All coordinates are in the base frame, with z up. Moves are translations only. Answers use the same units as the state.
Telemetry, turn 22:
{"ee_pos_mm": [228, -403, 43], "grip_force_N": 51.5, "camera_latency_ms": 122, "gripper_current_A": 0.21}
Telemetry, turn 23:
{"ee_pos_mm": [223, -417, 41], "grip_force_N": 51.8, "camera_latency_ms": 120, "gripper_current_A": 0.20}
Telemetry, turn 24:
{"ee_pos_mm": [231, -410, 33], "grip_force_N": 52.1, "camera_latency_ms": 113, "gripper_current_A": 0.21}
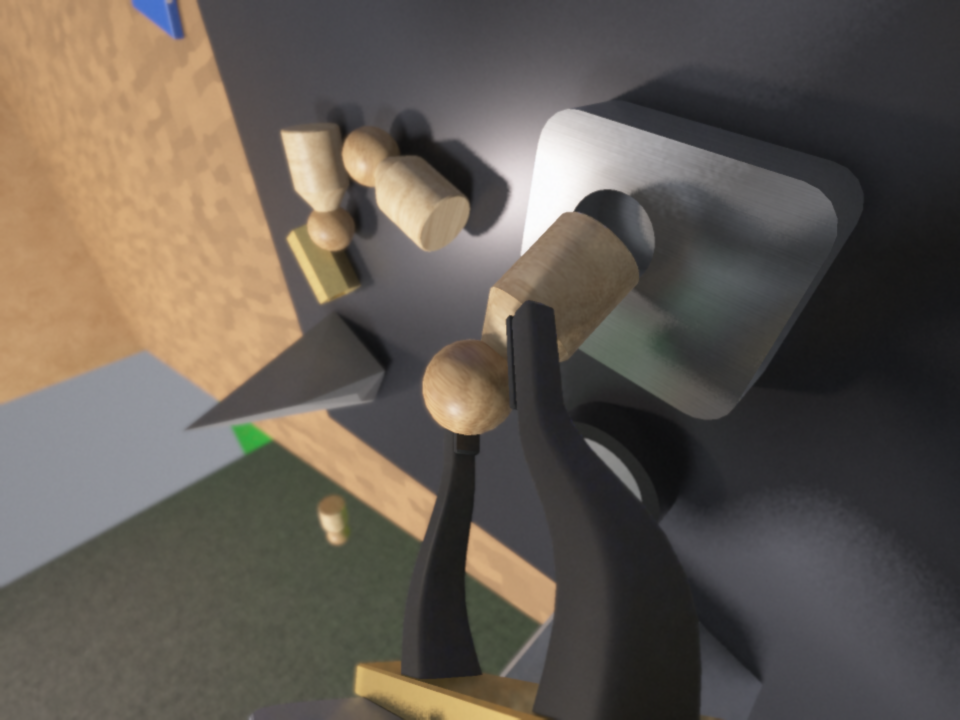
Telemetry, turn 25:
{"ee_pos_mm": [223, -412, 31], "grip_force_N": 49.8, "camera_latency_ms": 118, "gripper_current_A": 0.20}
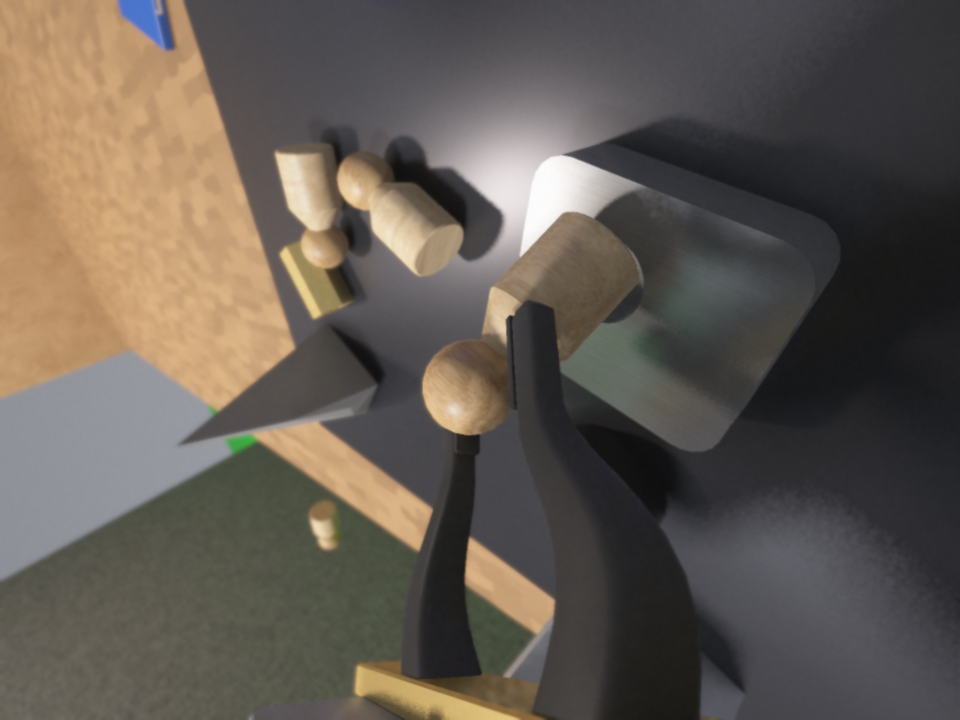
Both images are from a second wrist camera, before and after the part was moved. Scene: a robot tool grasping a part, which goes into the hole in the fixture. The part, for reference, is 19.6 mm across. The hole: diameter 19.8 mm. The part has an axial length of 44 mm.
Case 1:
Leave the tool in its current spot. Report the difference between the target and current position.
[0, 0, 0]
